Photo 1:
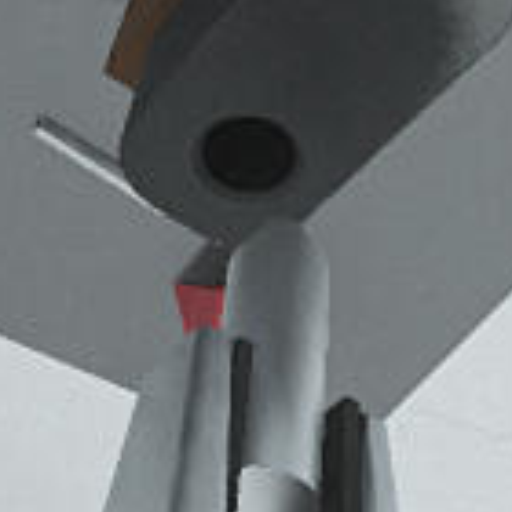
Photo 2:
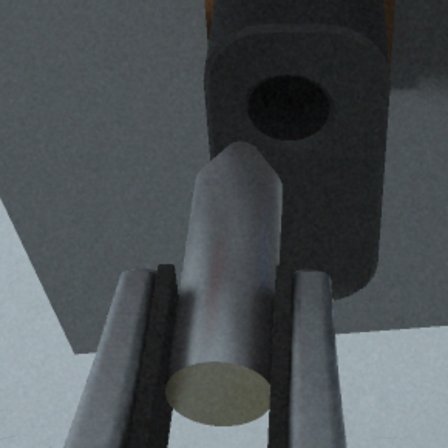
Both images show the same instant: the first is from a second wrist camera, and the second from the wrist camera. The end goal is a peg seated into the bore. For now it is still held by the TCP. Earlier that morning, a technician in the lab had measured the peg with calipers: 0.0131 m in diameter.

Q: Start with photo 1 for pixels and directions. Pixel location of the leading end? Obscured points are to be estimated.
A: (282, 232)

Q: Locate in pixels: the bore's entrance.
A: (247, 160)

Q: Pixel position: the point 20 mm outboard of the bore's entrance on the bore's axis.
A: (234, 255)

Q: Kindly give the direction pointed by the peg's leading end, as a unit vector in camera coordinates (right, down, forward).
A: [0.03, -0.66, 0.75]

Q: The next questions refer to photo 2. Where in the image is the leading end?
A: (241, 154)

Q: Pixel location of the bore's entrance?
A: (288, 113)

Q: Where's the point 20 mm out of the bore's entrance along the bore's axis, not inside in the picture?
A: (284, 197)

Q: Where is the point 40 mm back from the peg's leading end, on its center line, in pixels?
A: (222, 364)

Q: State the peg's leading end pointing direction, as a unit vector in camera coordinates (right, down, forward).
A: [0.03, -0.66, 0.75]

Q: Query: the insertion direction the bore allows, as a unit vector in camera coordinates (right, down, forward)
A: [0.03, -0.66, 0.75]

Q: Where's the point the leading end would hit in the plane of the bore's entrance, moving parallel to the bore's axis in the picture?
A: (245, 113)

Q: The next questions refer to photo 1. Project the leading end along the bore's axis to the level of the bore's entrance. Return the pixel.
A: (287, 185)

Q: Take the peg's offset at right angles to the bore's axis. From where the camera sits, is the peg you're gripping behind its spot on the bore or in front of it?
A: Behind

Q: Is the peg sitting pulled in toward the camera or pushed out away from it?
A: Pushed out away from the camera, 3.6 mm.

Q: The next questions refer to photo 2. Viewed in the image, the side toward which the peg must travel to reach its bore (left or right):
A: Right

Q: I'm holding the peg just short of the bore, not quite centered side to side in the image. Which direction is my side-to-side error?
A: Leftward.
